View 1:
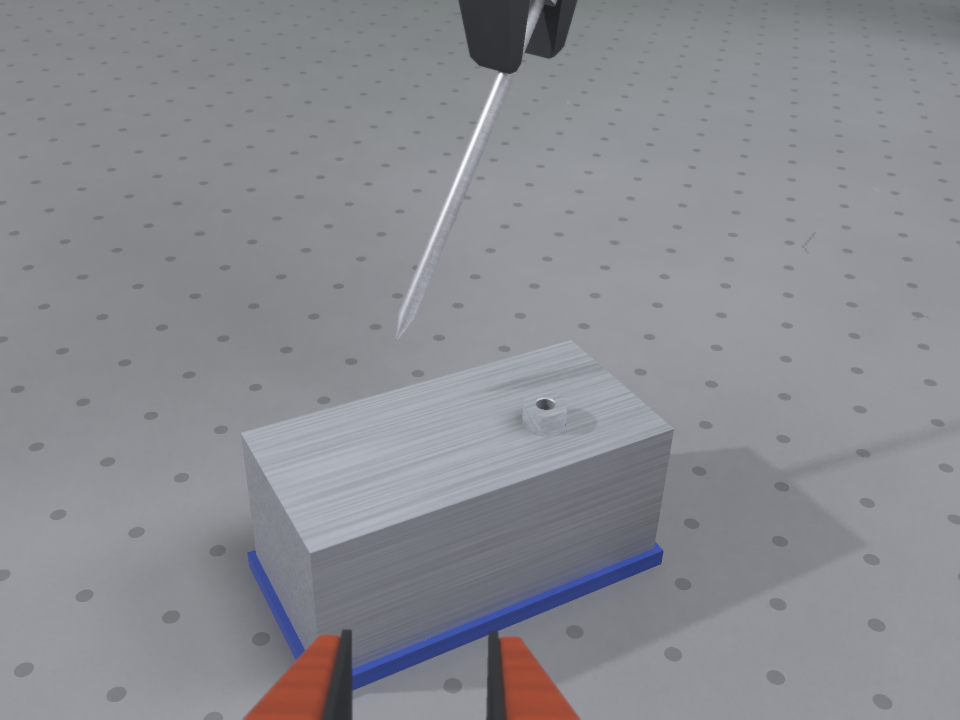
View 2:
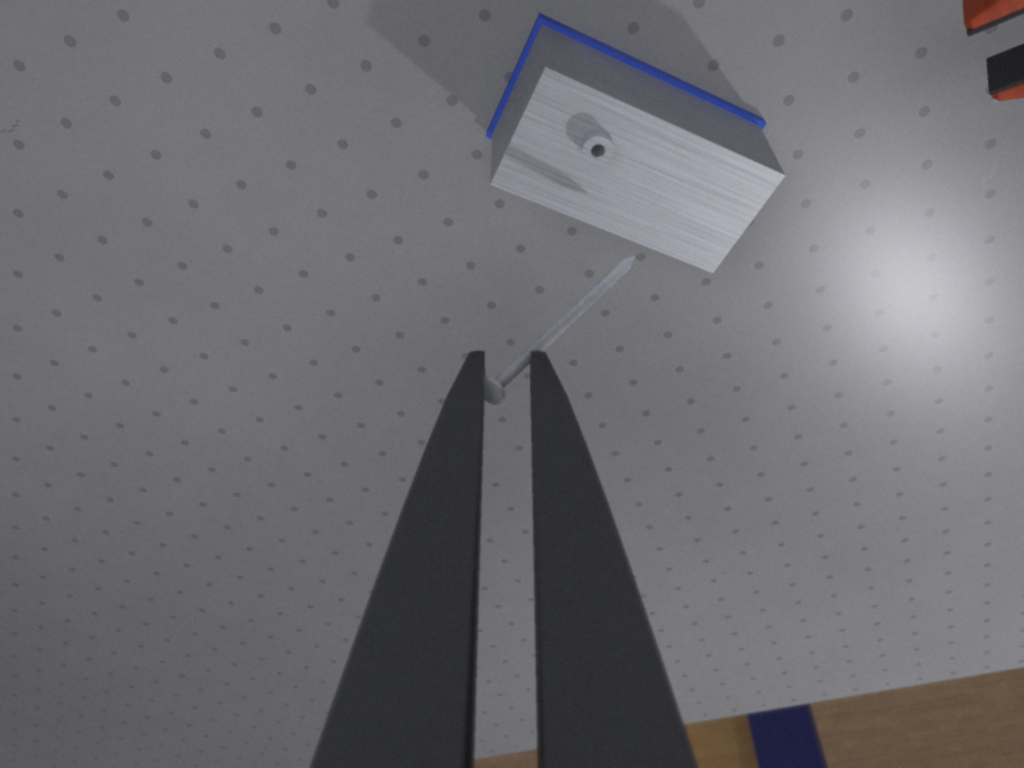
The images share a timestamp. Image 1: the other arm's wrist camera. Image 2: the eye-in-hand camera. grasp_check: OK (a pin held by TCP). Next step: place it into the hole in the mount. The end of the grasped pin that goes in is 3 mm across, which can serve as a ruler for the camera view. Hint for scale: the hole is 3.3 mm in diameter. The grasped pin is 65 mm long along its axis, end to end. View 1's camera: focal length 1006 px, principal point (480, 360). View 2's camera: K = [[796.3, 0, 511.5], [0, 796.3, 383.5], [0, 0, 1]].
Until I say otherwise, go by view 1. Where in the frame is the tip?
(396, 339)

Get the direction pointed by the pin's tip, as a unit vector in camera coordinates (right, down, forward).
[-0.39, 0.92, 0.08]

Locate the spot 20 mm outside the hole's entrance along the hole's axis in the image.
(553, 305)

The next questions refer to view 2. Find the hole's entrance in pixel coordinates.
(597, 151)

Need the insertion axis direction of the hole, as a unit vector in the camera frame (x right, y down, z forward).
[0.00, -0.68, 0.73]

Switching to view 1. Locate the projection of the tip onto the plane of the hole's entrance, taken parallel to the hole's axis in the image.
(397, 378)

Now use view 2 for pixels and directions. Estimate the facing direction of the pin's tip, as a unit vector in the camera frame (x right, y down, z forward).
[0.56, -0.54, 0.63]

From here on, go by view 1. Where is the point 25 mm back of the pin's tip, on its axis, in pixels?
(451, 207)

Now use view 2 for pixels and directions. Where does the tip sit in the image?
(634, 256)

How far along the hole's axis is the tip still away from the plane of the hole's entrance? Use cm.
0.8 cm

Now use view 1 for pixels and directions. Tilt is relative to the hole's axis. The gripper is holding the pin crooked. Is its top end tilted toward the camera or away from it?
away

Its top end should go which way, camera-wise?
Toward the camera.

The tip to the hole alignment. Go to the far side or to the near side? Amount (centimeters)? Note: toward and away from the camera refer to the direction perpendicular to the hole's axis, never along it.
0.7 cm to the near side

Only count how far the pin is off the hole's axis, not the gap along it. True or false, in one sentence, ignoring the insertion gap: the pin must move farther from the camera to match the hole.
False, it must not move farther from the camera.

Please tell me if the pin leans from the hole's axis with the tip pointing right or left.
Left

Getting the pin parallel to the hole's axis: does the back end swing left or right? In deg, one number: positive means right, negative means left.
-21

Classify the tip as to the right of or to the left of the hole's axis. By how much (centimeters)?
2.7 cm left

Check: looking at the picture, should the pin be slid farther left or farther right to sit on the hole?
Farther right

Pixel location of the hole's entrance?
(545, 403)

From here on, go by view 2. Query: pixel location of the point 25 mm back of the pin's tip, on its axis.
(585, 302)

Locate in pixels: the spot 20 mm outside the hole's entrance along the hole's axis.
(604, 191)

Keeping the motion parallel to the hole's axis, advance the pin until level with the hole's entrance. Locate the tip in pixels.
(630, 239)

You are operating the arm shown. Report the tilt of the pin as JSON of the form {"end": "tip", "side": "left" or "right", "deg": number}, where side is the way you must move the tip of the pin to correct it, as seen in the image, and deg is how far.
{"end": "tip", "side": "left", "deg": 33}

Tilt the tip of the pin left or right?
Left
